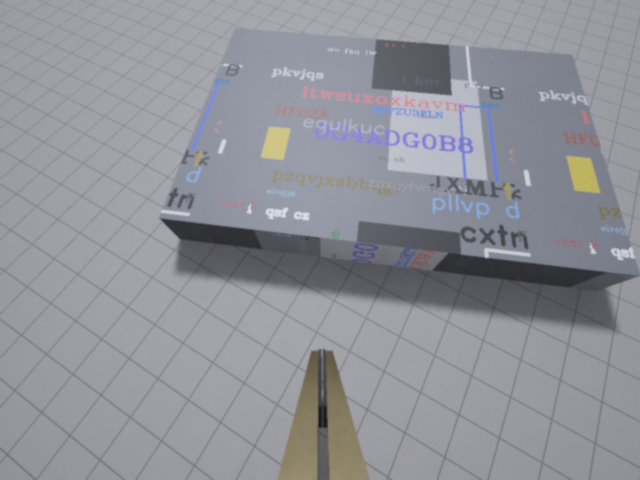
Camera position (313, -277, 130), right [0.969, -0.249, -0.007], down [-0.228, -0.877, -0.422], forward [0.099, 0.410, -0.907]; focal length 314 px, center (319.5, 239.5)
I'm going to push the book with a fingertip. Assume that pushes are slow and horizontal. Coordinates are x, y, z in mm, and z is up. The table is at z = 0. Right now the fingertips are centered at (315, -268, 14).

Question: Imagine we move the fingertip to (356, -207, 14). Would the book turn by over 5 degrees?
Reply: No

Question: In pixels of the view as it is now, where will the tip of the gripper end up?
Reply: (377, 189)

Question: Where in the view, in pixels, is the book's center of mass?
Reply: (389, 140)

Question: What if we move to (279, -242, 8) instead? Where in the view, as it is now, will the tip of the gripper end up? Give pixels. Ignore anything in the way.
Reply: (216, 315)

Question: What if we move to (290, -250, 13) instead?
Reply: (243, 325)

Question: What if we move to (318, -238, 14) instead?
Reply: (309, 276)

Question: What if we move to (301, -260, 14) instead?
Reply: (278, 344)

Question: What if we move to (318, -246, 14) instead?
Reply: (315, 294)

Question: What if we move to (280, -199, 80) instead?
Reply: (103, 71)
